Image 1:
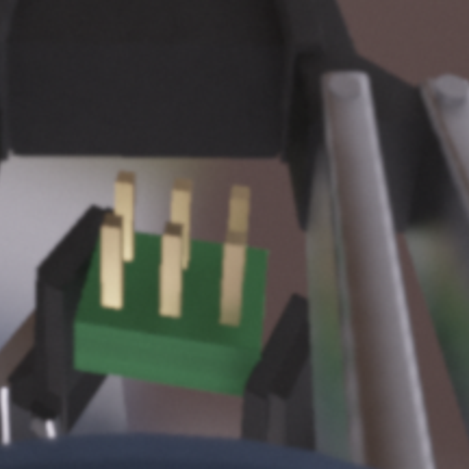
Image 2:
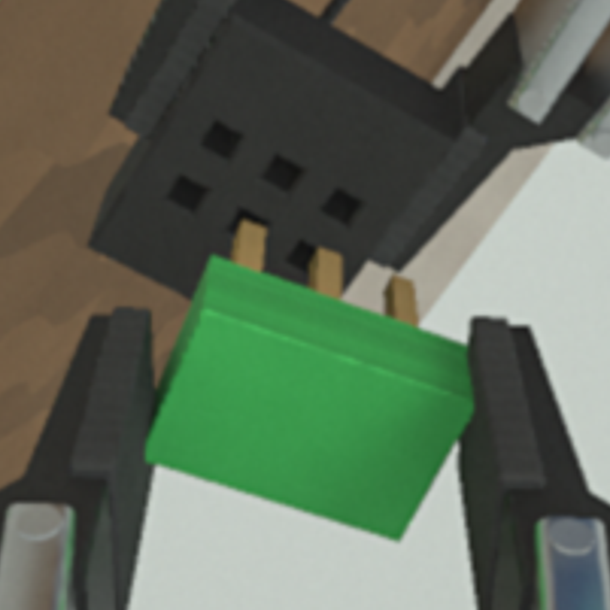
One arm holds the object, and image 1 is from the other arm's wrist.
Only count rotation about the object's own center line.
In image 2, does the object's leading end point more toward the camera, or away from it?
away
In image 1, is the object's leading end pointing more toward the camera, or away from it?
toward
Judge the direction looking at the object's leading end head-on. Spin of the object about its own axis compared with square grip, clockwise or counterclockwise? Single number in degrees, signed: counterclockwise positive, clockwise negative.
21
